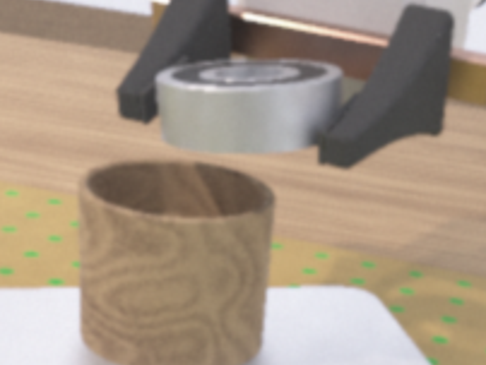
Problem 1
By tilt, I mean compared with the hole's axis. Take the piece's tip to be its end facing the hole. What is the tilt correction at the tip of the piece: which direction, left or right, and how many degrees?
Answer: Left, 7°
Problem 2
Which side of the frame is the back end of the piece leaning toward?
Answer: Left
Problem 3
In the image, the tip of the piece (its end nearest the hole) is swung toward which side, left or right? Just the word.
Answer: right
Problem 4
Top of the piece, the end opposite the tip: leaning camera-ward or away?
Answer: Away
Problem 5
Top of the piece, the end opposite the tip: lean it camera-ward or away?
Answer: Camera-ward
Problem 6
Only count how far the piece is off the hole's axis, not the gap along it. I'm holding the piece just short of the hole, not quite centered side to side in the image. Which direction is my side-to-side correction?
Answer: Leftward.
